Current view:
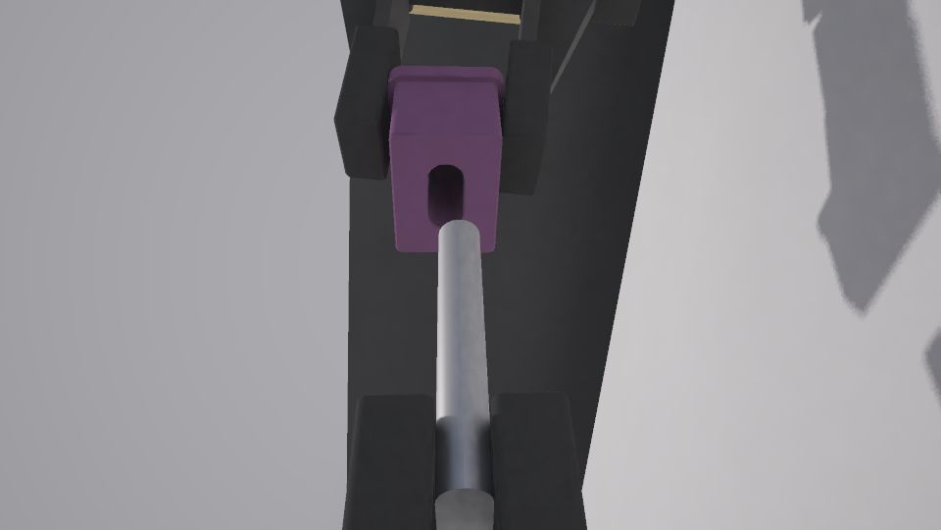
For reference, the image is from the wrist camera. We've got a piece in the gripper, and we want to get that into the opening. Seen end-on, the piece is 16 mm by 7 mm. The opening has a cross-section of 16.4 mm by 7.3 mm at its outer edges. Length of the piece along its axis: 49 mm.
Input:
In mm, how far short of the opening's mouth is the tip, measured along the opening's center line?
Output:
23.1 mm
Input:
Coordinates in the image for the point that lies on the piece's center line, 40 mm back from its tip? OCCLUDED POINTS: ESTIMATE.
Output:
(463, 456)
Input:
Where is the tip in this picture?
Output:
(459, 255)
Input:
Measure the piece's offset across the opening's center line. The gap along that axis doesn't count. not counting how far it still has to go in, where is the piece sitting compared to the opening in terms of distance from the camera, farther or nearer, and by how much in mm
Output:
nearer, 5.4 mm
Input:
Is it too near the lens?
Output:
Yes
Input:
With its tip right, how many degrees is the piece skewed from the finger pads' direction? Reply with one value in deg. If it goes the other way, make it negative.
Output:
-0.3
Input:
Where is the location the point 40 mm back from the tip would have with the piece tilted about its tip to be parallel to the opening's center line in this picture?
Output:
(462, 460)
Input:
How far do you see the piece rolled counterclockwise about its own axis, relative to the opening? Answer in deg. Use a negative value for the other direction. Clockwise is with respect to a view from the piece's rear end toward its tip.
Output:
+1.6
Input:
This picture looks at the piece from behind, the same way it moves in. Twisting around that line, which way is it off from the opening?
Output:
Counterclockwise.
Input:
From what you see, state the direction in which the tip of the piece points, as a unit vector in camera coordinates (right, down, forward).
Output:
[-0.03, -0.67, 0.74]
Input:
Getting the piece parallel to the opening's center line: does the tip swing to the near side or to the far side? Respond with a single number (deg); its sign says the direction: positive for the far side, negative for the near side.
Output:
-1.2
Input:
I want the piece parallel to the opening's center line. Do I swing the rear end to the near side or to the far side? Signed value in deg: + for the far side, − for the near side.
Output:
+1.2
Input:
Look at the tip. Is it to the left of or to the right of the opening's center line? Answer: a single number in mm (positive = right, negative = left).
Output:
+2.6
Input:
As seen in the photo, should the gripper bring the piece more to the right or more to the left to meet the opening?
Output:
It should bring it more to the left.
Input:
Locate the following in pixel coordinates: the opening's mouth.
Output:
(445, 198)
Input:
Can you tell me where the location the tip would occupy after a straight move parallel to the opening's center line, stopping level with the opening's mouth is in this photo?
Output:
(458, 176)
